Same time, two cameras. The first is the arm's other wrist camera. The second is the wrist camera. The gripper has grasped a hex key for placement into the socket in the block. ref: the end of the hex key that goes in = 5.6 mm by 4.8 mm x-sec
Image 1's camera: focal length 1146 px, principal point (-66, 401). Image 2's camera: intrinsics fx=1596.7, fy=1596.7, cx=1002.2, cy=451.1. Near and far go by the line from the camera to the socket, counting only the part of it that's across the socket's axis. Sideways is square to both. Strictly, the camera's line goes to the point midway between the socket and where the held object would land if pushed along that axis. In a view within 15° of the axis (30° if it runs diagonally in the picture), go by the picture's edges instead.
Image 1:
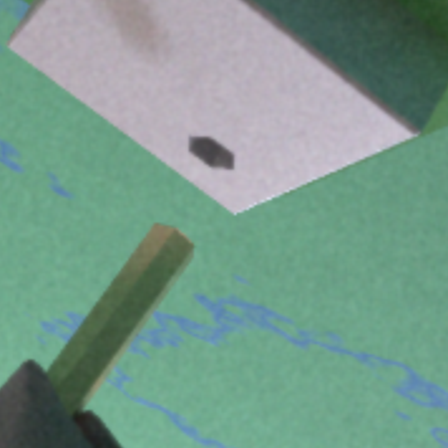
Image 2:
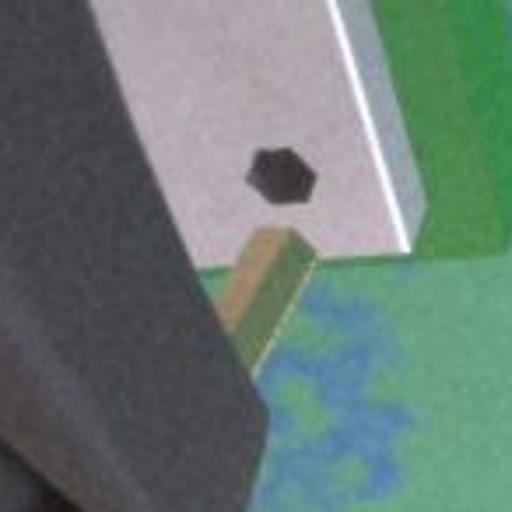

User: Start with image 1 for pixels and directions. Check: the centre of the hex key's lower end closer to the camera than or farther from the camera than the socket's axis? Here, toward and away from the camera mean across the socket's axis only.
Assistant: farther

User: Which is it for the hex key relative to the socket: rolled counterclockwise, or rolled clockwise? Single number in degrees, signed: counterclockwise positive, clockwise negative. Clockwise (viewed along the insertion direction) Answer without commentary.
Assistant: -2.1

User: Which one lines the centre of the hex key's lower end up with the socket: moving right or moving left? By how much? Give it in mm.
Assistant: 1 mm left

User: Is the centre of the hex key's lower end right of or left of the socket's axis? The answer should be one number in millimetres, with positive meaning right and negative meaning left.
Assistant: 1
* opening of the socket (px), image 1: (211, 152)
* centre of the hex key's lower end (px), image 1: (176, 238)
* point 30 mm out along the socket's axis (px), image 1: (66, 396)
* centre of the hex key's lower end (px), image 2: (284, 250)
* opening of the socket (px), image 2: (280, 176)
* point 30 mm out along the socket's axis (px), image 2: (174, 390)
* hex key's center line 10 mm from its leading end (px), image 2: (241, 324)
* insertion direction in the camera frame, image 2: [-0.11, -0.62, 0.78]
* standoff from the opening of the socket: 9 mm
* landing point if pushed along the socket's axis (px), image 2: (310, 193)
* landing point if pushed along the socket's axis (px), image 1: (217, 167)
